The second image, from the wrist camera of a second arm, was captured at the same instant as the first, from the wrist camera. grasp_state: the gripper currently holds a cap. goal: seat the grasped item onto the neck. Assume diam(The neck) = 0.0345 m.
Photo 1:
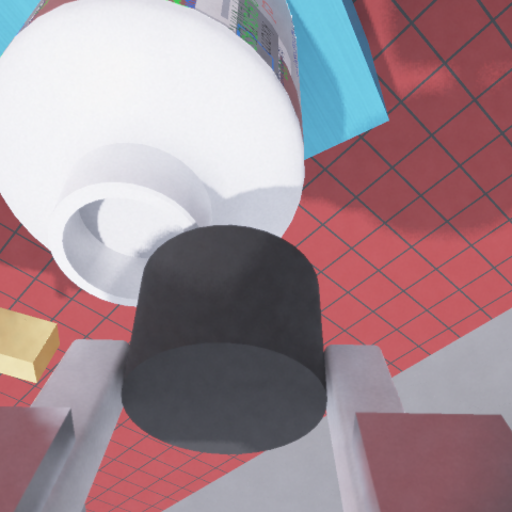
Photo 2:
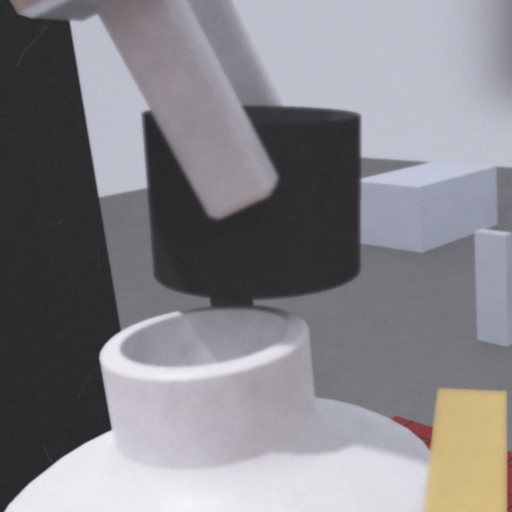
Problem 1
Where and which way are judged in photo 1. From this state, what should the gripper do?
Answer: Swing the cap's tail end 4° to the near side, pivoting on its leading end. Move the cap 23 mm left and 2 mm to the near side. Then push it straight on.
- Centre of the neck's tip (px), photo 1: (128, 252)
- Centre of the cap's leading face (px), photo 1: (231, 292)
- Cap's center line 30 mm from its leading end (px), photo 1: (225, 405)
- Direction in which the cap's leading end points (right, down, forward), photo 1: [-0.01, -0.79, 0.61]
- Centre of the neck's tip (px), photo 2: (206, 335)
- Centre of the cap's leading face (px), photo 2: (259, 270)
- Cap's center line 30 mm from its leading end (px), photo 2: (254, 113)
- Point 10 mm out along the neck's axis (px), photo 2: (199, 279)
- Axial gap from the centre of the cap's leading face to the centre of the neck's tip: 5 mm
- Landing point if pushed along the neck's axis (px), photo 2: (262, 293)
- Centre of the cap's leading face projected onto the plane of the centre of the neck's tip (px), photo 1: (231, 277)
